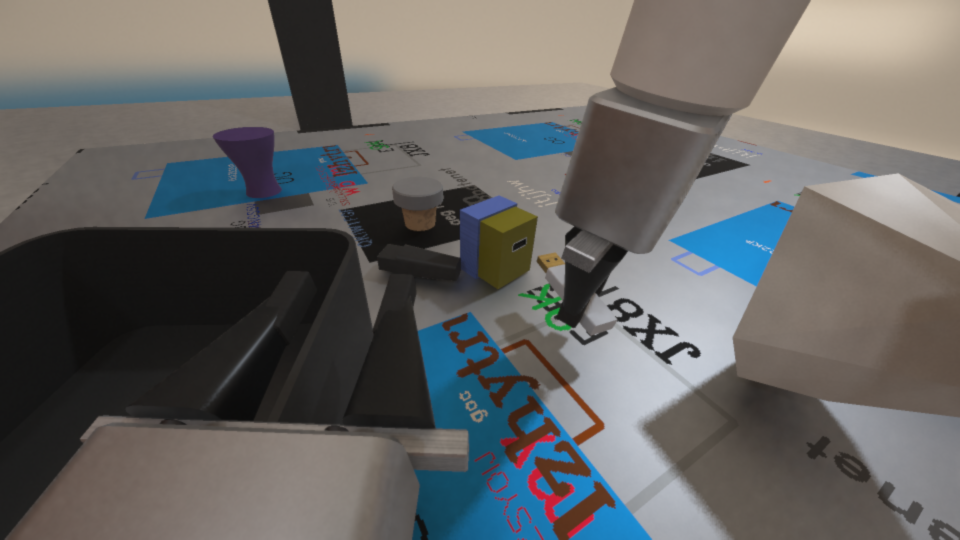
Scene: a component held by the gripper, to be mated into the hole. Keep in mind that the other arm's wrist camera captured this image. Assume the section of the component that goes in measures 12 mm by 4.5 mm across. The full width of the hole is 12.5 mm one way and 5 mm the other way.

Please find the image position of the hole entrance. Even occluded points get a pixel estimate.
[519, 244]

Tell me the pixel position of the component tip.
[545, 256]

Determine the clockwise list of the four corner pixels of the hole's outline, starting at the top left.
[513, 244], [526, 237], [525, 244], [512, 251]

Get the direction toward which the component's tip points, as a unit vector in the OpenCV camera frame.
[-0.39, -0.65, 0.65]

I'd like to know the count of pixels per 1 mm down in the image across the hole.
1.6

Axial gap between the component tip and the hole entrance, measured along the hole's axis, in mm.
21.6 mm

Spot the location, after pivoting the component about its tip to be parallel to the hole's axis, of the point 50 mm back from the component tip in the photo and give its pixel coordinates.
[627, 299]

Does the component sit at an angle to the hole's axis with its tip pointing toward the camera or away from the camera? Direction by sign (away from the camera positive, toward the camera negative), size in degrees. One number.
+12

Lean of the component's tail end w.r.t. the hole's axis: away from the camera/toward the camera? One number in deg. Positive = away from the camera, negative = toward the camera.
-12

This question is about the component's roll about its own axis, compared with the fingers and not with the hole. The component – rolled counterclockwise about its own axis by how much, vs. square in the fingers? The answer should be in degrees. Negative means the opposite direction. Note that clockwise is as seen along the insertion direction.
+2

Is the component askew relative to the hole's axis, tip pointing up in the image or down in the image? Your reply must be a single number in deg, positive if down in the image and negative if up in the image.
-18

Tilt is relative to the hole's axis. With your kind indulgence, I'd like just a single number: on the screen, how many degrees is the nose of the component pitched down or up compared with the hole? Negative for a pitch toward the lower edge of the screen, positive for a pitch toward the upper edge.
+18°

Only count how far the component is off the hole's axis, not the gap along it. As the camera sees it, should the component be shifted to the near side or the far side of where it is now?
the far side

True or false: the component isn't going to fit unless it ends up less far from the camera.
False

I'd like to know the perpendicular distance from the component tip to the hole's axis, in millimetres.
3.9 mm
